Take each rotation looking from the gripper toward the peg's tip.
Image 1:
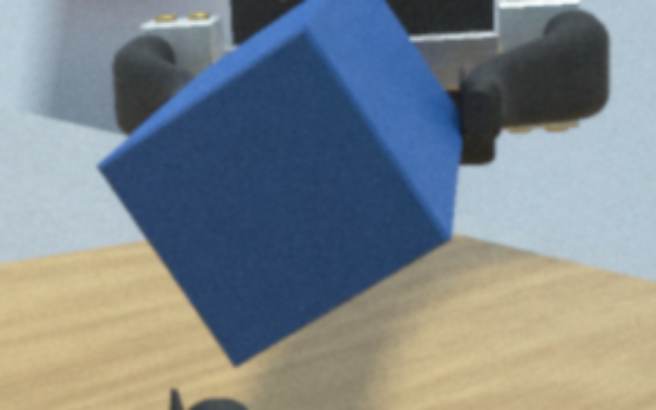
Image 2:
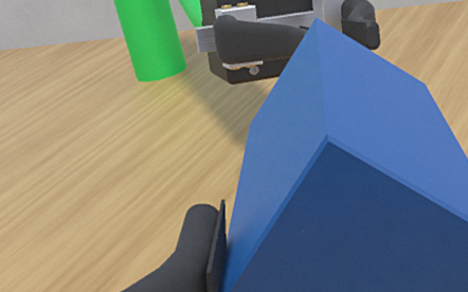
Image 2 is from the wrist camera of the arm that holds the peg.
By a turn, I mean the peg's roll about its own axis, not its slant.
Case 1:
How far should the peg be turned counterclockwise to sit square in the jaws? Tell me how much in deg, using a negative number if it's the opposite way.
31
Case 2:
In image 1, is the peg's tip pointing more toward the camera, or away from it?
toward
